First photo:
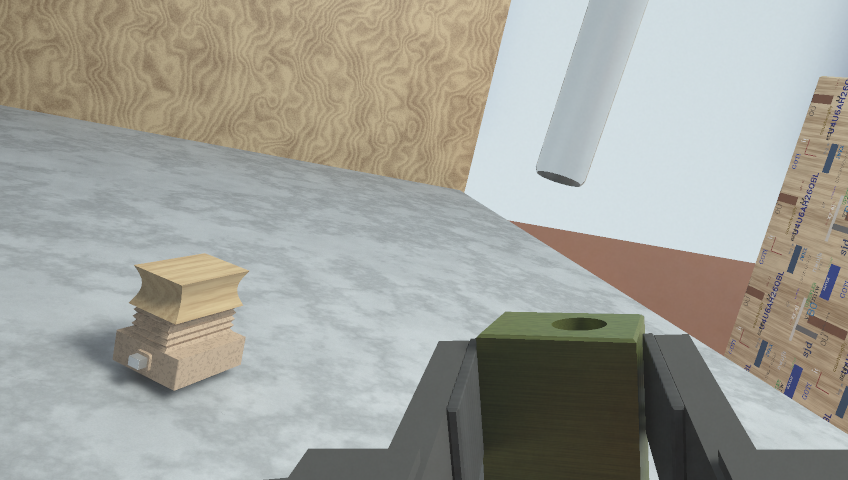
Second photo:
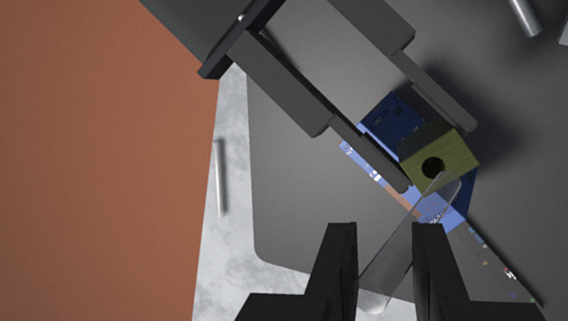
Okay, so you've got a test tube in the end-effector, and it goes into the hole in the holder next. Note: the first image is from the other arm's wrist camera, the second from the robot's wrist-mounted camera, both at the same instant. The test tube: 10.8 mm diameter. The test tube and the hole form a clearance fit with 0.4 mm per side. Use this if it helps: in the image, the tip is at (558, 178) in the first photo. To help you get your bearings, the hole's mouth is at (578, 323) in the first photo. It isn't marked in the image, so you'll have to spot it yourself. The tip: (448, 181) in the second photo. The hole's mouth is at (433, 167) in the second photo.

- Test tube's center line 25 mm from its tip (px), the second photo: (432, 204)
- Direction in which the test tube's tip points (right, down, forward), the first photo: [-0.26, 0.91, 0.31]
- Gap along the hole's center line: 31 mm
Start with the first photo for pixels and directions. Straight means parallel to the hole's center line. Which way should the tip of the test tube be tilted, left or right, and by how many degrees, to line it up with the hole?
Right, 21 degrees
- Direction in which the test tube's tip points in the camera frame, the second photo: [0.53, -0.32, 0.79]
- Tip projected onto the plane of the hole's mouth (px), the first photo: (565, 322)
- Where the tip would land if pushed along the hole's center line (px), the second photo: (440, 166)
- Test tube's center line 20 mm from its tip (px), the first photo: (590, 84)
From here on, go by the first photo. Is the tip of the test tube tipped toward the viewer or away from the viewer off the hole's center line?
Away
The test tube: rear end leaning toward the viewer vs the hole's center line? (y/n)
Yes
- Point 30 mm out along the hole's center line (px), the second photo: (440, 182)
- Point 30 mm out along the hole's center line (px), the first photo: (573, 181)
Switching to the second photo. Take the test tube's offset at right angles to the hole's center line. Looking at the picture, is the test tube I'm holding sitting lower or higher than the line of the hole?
higher
